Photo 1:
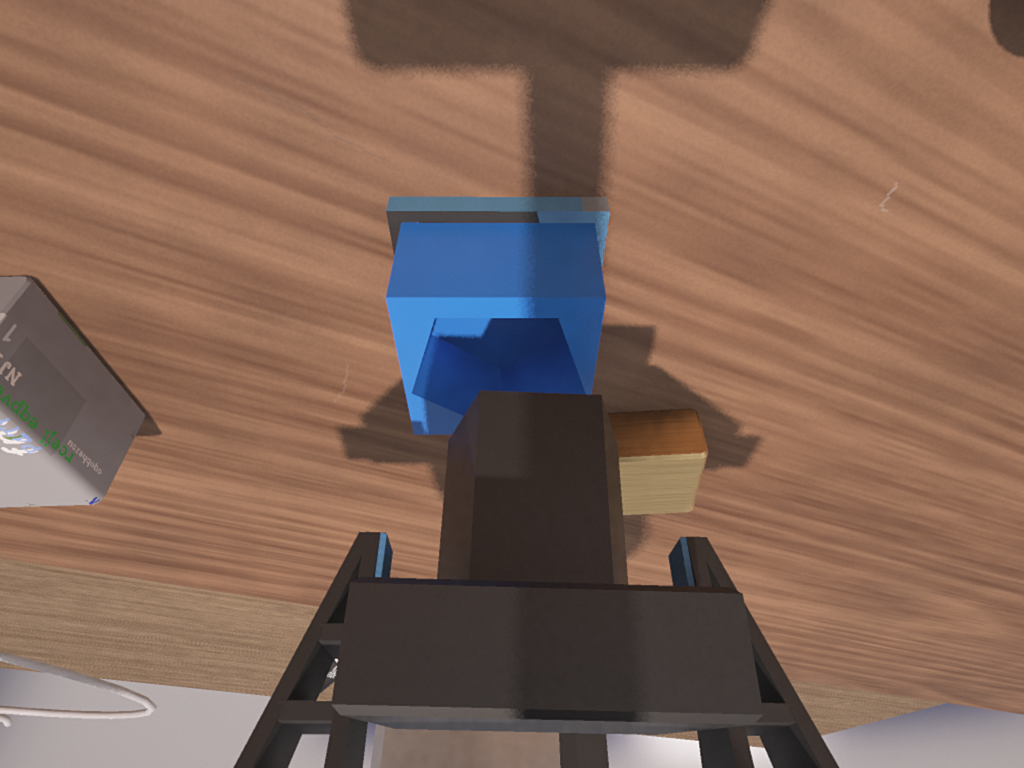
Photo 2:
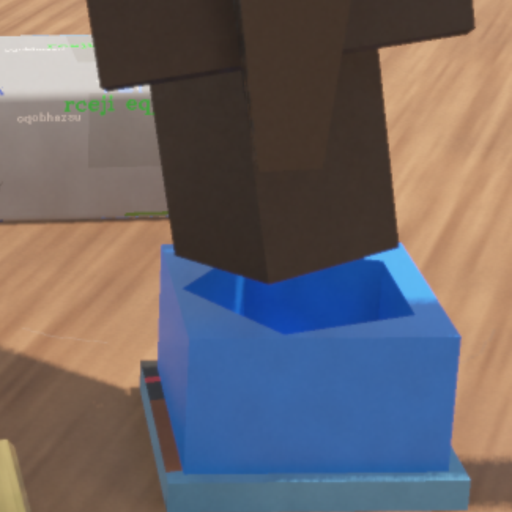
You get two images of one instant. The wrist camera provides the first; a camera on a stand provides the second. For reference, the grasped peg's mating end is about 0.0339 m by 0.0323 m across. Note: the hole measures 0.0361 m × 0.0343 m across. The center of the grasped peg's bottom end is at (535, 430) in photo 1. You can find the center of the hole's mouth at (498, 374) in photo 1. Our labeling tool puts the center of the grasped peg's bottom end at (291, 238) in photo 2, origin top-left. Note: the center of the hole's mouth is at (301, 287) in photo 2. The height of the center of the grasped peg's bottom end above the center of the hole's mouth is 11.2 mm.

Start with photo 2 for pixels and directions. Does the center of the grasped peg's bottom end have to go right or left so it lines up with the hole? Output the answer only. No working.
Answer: Right
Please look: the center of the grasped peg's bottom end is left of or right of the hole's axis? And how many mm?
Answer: Left, 2.1 mm
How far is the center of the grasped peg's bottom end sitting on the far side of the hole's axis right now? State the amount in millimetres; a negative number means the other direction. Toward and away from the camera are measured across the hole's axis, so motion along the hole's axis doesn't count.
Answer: -7.8
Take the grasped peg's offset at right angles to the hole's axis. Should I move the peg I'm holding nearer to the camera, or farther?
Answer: I should move it farther.
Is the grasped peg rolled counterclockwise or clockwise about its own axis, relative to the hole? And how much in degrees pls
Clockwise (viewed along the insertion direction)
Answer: Clockwise, 2°
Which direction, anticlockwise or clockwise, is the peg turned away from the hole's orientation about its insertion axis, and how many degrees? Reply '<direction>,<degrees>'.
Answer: clockwise,2
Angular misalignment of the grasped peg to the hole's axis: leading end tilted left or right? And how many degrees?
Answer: Right, 10°
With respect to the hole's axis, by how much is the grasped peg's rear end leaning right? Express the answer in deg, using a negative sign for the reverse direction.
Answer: -10
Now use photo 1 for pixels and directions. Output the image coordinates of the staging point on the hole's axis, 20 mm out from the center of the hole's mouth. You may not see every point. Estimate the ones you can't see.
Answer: (496, 458)
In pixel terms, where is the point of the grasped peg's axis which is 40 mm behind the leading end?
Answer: (534, 657)
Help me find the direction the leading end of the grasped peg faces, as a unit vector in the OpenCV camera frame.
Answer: [0.02, -0.85, 0.52]
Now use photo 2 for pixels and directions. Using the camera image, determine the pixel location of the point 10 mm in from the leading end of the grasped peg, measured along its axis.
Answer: (283, 176)
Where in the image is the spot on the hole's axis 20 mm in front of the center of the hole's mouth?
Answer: (309, 167)
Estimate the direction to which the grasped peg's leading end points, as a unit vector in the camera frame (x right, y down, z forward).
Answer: [0.17, 0.93, 0.31]
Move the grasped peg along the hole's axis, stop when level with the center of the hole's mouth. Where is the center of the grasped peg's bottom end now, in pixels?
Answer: (287, 306)
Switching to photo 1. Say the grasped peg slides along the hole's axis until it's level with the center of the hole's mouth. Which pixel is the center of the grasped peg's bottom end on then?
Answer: (534, 386)
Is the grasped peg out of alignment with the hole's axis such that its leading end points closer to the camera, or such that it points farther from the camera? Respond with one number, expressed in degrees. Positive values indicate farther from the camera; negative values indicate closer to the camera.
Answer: -10
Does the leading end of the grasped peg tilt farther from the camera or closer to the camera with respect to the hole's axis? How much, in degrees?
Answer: Closer, 10°
